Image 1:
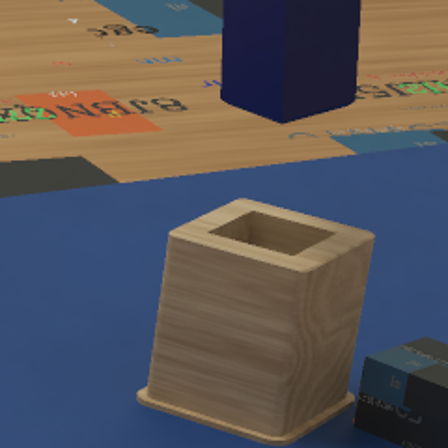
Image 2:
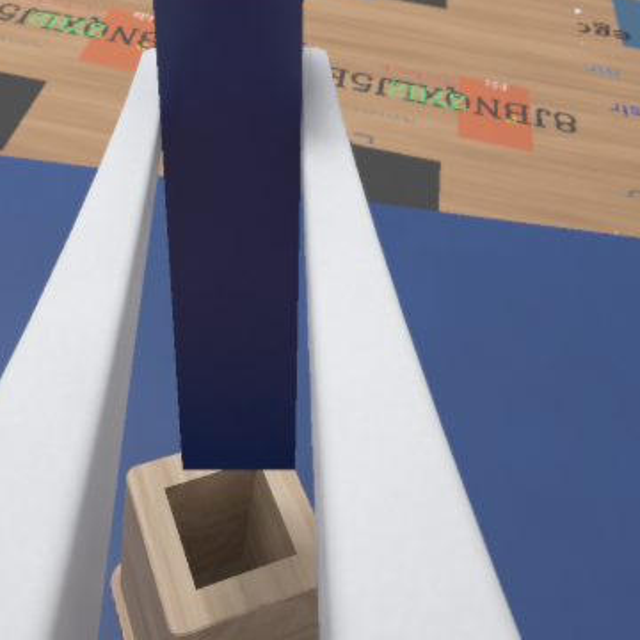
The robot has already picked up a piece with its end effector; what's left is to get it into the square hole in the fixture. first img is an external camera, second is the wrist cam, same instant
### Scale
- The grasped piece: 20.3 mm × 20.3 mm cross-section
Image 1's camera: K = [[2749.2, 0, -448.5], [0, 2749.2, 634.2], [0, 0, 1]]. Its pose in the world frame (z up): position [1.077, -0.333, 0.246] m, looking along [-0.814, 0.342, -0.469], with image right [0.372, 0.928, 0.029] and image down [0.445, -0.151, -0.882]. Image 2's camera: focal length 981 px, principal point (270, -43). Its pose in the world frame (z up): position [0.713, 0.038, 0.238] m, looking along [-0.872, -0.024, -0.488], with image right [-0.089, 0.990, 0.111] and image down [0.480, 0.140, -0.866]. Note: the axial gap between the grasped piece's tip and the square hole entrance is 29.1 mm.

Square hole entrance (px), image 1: (272, 232)
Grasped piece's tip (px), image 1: (287, 105)
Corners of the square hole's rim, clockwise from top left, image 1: (206, 232), (252, 210), (337, 233), (292, 256)
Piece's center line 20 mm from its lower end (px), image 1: (291, 15)
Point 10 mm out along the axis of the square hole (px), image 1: (279, 190)
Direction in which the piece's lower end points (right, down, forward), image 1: [0.09, 0.87, 0.48]
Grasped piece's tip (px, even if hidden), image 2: (240, 424)
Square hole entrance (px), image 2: (229, 520)
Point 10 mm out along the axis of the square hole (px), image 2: (233, 491)
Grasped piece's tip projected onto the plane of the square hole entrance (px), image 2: (226, 514)
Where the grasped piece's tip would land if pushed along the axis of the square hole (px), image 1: (267, 231)
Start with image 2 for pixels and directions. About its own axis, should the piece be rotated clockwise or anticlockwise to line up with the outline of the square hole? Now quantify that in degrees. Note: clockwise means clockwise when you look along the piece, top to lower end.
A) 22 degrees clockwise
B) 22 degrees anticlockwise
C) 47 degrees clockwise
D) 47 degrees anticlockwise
B
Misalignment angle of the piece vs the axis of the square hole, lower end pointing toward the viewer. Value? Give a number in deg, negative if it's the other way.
1
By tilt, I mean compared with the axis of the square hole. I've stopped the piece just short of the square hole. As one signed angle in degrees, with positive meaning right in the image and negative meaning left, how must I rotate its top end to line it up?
7°
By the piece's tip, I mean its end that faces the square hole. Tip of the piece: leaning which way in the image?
Right
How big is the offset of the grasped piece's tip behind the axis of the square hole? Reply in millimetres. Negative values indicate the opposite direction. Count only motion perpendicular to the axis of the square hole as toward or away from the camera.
1.0
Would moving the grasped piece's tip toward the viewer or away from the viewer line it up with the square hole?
Toward
